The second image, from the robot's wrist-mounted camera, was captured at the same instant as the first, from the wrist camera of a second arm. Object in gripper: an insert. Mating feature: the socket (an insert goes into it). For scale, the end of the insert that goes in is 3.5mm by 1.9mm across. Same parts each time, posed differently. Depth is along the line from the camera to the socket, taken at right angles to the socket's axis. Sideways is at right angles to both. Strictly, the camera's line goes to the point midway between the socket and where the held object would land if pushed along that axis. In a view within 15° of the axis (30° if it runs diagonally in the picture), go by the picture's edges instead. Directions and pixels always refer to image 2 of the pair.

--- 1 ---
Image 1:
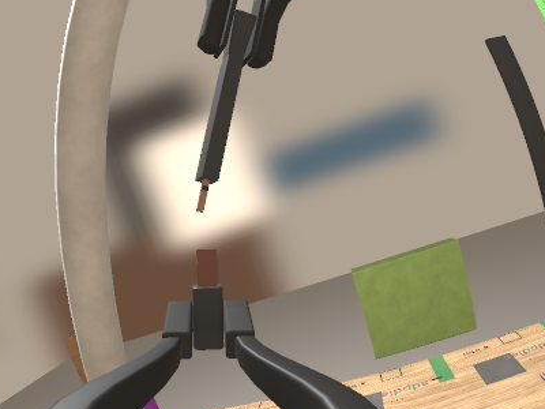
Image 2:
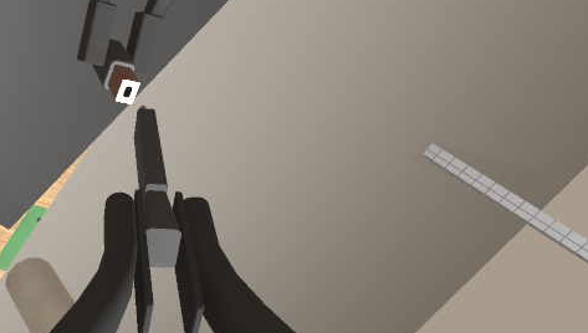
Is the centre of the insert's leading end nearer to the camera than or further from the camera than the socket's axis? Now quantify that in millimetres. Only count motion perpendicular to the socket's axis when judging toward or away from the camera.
1.3 mm further
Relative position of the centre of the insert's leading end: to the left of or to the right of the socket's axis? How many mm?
1.1 mm right
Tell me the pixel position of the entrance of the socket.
(127, 91)
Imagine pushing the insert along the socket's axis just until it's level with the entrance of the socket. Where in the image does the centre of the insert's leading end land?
(132, 93)

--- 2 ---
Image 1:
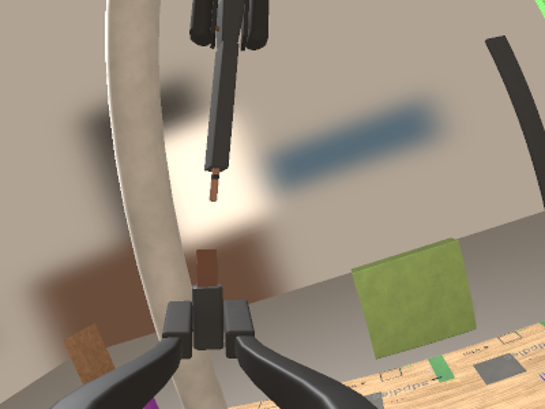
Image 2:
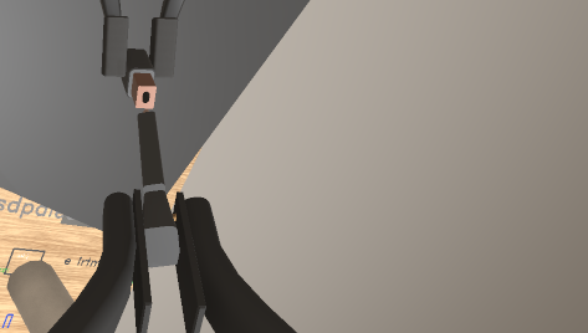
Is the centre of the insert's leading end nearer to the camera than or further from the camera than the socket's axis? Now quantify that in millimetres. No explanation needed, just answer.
1.8 mm nearer
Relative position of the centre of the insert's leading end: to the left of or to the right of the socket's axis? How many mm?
1.7 mm left
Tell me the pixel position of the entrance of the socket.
(145, 97)
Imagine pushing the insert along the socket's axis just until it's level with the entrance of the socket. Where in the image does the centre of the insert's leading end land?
(139, 94)

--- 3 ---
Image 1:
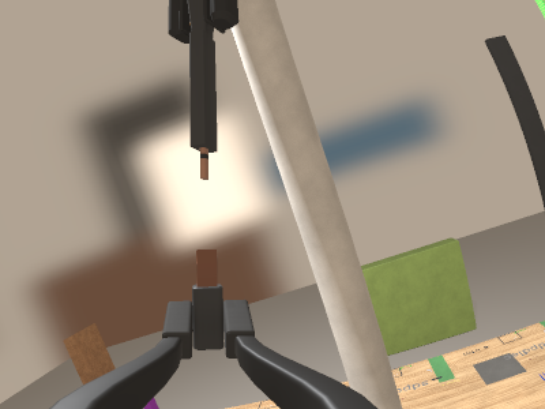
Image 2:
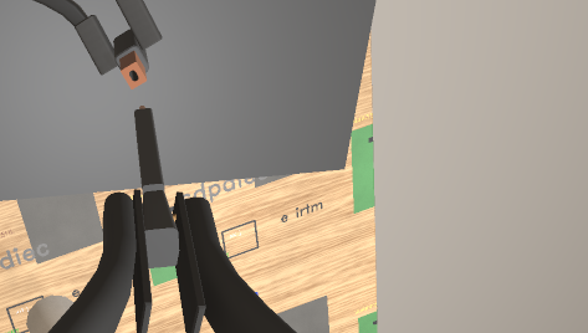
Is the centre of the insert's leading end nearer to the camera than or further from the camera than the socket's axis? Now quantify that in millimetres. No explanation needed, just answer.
2.5 mm further
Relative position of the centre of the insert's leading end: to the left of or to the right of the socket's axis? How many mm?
1.0 mm right
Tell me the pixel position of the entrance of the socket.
(133, 75)
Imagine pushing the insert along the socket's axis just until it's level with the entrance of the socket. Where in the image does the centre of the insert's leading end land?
(138, 82)
